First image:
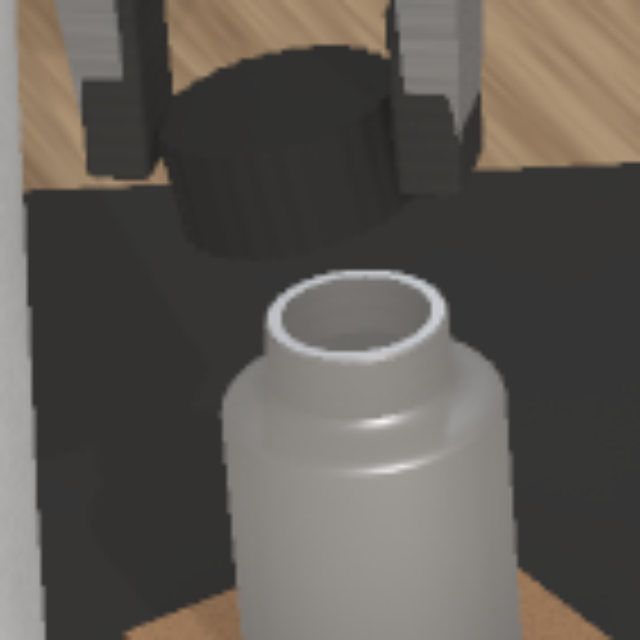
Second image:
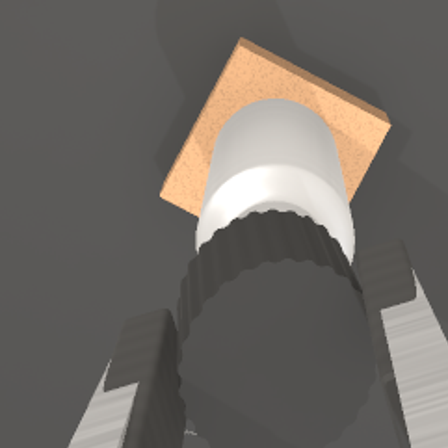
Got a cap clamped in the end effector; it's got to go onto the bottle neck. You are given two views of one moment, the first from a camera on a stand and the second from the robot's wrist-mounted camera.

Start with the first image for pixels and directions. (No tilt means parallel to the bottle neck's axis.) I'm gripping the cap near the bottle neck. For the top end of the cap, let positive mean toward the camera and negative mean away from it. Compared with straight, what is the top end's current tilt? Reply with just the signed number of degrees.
-3.6
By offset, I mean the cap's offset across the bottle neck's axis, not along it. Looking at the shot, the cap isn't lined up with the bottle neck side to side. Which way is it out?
Left
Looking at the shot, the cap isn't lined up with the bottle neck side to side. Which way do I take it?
Right
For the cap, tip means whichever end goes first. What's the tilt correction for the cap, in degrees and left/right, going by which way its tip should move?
8.8° left
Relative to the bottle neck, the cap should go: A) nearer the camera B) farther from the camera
B
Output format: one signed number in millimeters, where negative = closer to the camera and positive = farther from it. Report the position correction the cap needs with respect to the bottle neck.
11.9
